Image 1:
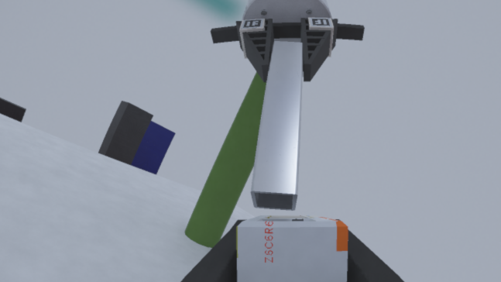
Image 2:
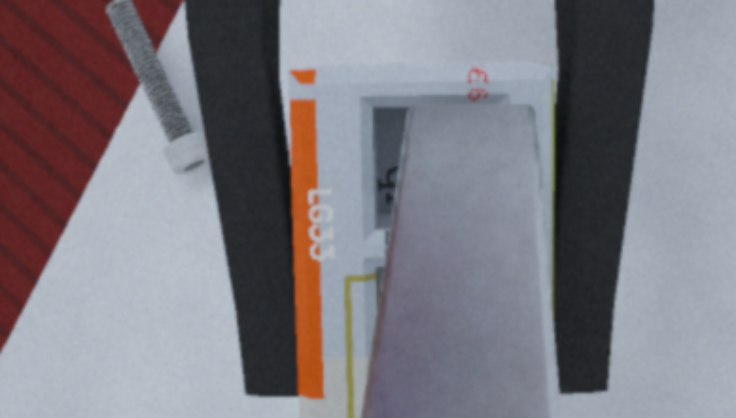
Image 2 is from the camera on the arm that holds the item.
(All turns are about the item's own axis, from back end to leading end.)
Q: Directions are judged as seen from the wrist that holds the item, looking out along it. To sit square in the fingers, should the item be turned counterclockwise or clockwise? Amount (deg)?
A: clockwise, 3°
